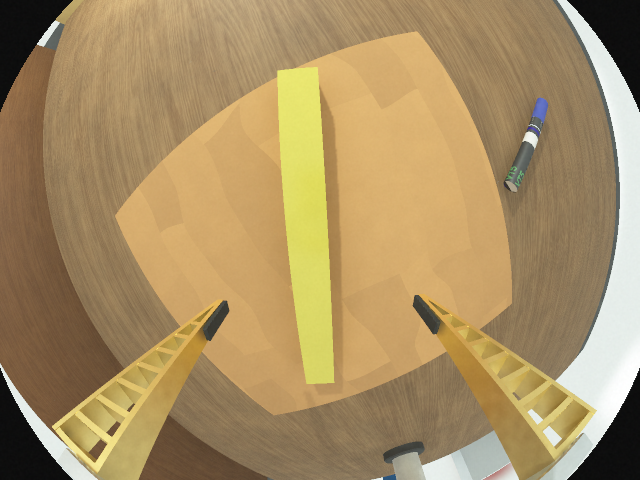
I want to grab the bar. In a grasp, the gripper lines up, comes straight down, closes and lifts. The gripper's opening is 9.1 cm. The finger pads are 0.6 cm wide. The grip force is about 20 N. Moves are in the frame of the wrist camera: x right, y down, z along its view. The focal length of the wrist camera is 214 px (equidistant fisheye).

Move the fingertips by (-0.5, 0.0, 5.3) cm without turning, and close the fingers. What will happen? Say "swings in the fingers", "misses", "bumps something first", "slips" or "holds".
holds

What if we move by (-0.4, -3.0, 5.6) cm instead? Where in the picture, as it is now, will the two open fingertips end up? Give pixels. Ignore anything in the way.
(253, 242) and (377, 239)

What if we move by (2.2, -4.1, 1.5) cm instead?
(276, 223) and (437, 220)

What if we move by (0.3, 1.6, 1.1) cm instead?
(243, 327) and (407, 321)

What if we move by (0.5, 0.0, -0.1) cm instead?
(236, 306) and (422, 299)
